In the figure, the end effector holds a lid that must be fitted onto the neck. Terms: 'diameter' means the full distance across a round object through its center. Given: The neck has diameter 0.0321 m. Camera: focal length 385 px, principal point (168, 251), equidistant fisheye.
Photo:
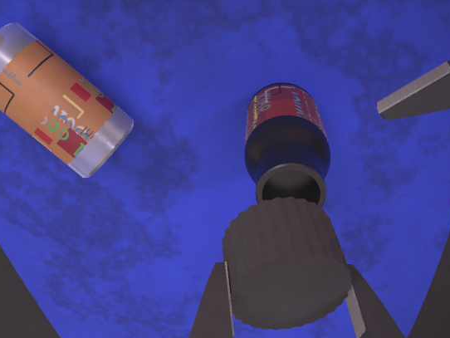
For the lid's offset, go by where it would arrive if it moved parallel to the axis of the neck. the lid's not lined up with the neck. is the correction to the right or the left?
to the right
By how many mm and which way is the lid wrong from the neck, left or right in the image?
6.0 mm left
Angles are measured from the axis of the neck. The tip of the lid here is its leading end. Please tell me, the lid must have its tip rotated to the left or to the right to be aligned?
To the right.
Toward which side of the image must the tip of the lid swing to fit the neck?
Right
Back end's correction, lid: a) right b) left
b
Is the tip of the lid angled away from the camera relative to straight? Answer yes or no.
no
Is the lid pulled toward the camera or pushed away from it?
pulled
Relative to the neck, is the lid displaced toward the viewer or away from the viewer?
Toward the viewer
